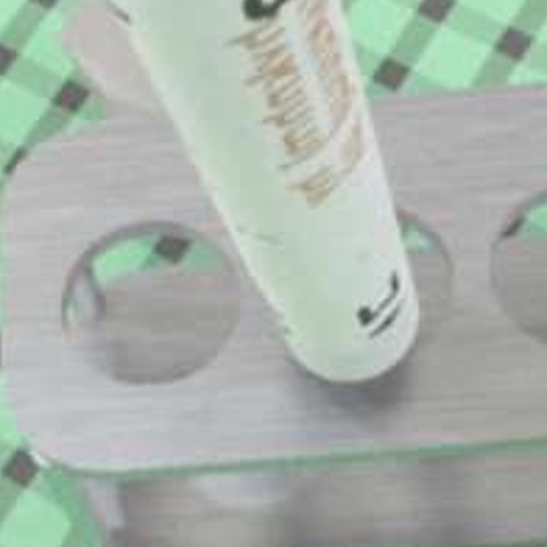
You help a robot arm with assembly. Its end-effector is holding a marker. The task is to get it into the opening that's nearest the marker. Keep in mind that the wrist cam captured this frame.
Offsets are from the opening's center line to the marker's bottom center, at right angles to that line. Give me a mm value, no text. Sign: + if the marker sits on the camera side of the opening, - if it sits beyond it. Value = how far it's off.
9

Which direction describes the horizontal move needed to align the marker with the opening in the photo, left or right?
Right

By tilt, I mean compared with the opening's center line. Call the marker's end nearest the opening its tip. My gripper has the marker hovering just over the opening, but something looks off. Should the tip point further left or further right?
Further left.

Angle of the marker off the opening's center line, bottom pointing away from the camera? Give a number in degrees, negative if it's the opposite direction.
7

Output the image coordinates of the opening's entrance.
(364, 284)

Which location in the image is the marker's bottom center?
(351, 318)

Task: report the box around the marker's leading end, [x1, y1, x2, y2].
[293, 261, 410, 376]

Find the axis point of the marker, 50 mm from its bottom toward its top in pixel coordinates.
(283, 142)

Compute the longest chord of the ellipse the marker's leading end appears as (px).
120 px

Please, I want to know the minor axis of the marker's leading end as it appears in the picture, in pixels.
111 px

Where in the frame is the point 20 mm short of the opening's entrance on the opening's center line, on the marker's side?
(363, 205)

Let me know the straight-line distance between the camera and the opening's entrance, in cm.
21.5 cm

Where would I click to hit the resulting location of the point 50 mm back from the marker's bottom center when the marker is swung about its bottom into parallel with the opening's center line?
(344, 83)

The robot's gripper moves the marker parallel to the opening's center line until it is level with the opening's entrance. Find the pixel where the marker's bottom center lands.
(352, 345)
